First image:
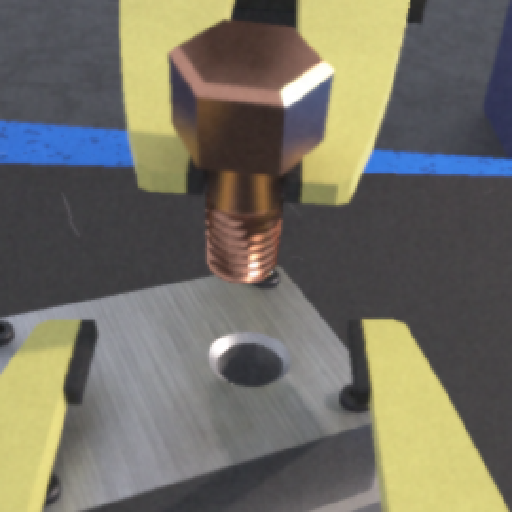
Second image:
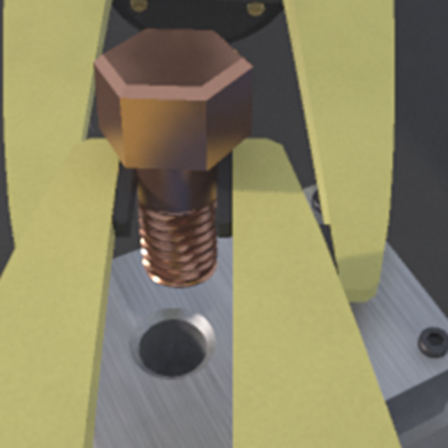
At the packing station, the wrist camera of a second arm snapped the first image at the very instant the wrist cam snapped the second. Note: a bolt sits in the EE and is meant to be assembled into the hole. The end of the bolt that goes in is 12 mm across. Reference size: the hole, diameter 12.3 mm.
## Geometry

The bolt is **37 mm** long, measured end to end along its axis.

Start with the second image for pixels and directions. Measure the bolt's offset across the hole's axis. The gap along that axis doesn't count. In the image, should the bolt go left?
Yes

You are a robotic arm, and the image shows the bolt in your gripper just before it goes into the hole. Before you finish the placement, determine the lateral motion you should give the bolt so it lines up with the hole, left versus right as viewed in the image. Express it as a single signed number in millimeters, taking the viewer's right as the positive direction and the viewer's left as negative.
-2.5 mm

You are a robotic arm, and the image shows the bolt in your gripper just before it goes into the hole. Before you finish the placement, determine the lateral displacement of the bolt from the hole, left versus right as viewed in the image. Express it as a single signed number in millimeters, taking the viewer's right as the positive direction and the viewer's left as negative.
+2.5 mm

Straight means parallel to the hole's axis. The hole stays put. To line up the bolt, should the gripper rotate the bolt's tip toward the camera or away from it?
Rotate the tip 10° away from the camera.

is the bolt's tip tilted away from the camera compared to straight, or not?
no
